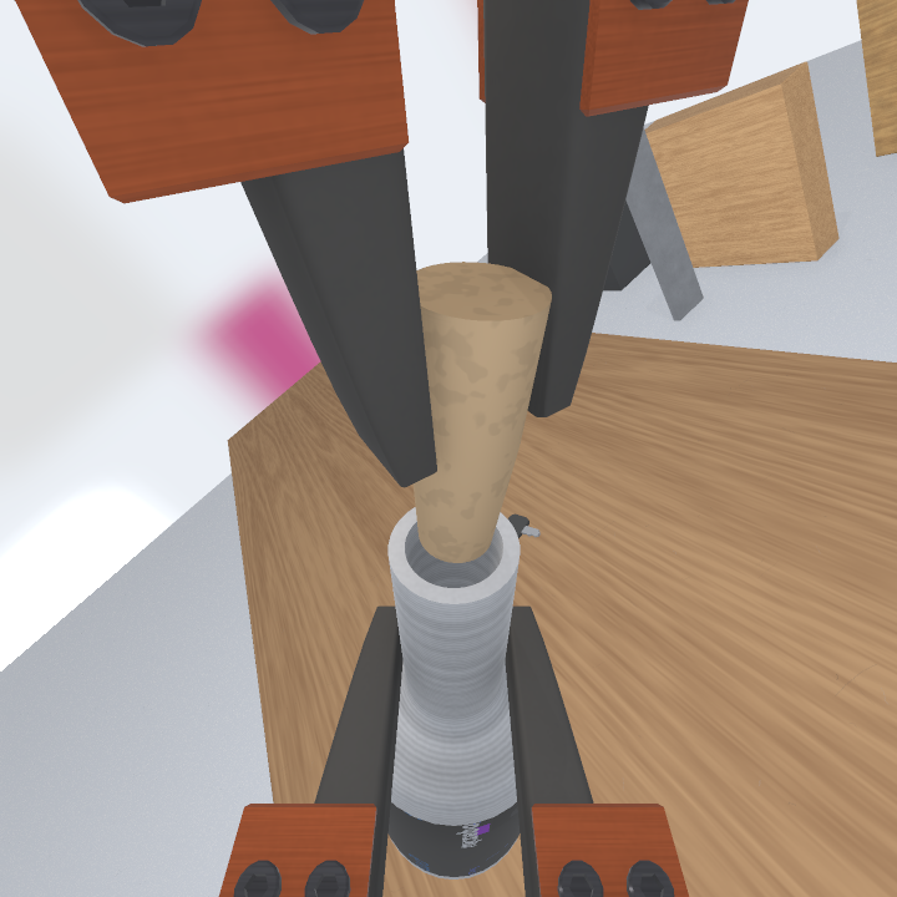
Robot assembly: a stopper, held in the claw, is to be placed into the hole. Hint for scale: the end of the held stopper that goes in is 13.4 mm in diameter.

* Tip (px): x=455, y=532
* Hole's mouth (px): x=454, y=544
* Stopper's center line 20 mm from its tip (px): x=465, y=419
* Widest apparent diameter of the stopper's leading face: 74 px
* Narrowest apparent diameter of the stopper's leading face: 57 px
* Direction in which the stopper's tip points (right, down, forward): [-0.06, 0.78, 0.63]
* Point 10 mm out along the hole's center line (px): x=454, y=497
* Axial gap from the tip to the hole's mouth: 3 mm
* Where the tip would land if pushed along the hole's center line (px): x=455, y=544
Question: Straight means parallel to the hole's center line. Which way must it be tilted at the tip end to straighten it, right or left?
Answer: right
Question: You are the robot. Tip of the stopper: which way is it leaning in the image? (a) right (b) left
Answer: b
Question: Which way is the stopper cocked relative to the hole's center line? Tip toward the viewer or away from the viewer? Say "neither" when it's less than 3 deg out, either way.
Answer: neither
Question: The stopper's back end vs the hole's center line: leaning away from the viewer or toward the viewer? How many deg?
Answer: Away, 1 deg
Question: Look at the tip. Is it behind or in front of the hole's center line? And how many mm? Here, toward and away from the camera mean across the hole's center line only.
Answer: 0 mm
